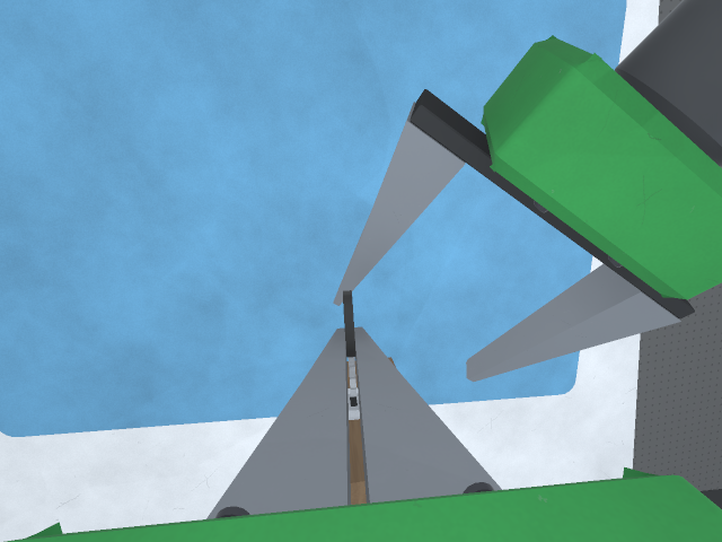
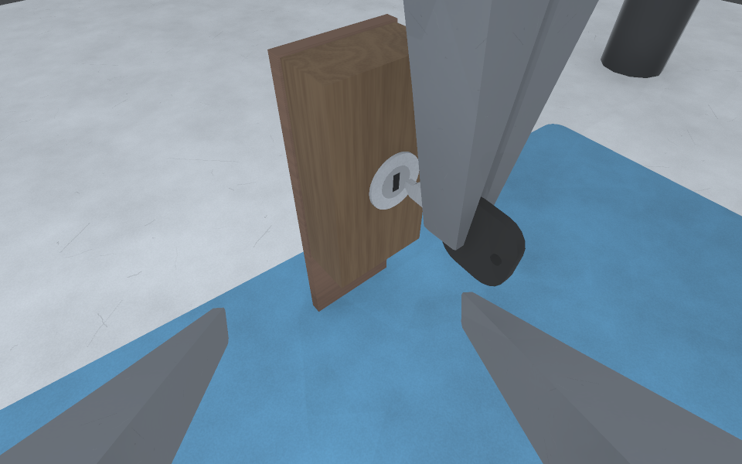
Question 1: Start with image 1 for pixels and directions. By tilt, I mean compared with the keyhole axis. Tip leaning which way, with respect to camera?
Toward the camera.

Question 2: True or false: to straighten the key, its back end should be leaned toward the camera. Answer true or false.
true

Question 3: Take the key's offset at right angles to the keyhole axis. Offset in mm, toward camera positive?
4 mm

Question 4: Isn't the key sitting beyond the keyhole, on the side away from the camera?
No

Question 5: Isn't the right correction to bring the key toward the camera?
No
